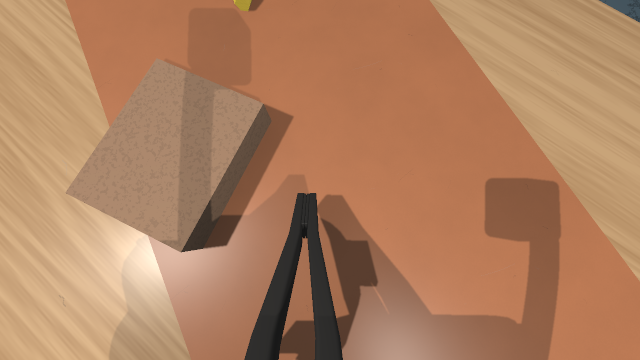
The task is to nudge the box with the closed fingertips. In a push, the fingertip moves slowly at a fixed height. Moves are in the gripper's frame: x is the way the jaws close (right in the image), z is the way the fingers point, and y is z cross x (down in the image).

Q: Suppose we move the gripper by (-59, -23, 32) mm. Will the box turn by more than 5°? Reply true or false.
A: true

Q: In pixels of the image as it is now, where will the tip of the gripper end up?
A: (217, 139)

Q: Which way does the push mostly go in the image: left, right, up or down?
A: left

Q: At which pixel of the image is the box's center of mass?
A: (179, 153)

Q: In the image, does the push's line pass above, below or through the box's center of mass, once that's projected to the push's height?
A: Above it
